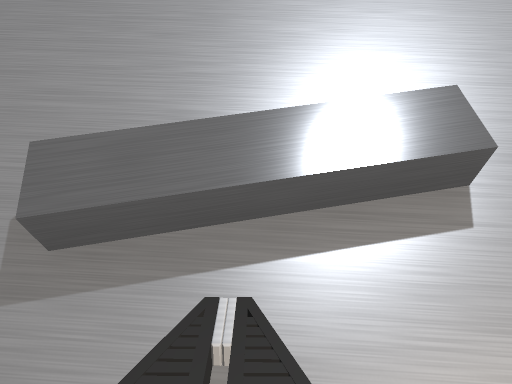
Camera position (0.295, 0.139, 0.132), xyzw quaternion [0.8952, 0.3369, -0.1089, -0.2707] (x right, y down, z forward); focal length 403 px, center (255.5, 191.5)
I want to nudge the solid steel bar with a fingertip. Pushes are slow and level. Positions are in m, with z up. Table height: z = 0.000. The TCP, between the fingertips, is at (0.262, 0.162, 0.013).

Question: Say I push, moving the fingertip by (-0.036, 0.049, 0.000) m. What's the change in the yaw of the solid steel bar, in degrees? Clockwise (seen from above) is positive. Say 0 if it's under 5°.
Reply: 13
